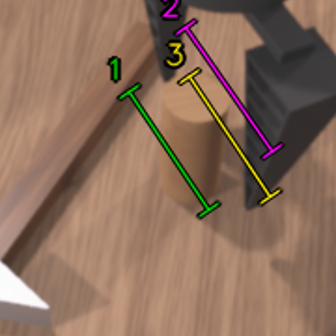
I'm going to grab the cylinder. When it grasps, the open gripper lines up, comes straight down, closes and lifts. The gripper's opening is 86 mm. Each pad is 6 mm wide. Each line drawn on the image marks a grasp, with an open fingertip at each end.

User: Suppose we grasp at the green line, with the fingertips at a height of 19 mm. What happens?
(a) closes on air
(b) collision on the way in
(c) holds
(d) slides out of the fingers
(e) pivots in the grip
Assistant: c
